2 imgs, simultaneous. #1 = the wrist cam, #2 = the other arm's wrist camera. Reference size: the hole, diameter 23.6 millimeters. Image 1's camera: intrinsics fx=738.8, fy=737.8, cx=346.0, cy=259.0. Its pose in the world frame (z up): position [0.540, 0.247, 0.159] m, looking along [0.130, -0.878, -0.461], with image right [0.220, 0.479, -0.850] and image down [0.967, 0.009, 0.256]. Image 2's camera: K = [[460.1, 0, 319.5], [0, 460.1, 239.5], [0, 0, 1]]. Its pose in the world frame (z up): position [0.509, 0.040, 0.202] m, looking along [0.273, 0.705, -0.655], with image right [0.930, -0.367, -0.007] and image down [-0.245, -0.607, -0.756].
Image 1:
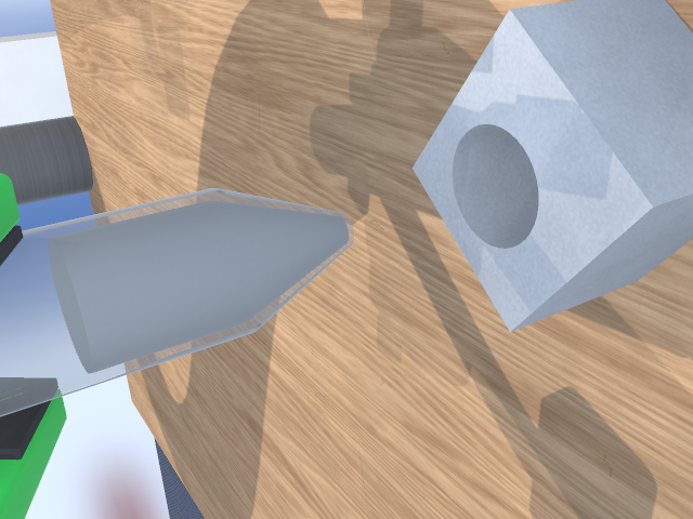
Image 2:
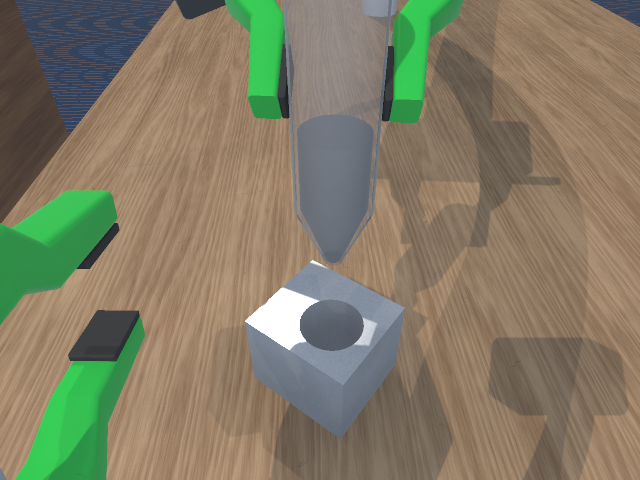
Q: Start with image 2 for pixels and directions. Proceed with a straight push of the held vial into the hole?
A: Yes. It's lined up and straight, so guide it straight in.
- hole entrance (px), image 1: (492, 187)
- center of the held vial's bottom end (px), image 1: (344, 229)
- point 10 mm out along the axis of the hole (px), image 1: (450, 199)
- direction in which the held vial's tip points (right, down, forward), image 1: [0.85, -0.26, 0.46]
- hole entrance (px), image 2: (331, 323)
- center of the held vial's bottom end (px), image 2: (333, 259)
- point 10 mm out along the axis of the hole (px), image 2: (331, 305)
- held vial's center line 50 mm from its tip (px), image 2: (335, 113)
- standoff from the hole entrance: 32 mm
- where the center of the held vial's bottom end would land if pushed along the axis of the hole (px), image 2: (332, 323)
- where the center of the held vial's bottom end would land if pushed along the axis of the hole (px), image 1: (492, 188)
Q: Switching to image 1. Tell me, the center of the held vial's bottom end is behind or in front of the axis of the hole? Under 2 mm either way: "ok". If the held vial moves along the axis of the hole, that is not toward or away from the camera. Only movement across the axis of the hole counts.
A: ok
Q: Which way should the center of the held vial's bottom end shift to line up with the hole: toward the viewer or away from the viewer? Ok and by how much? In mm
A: 0 mm
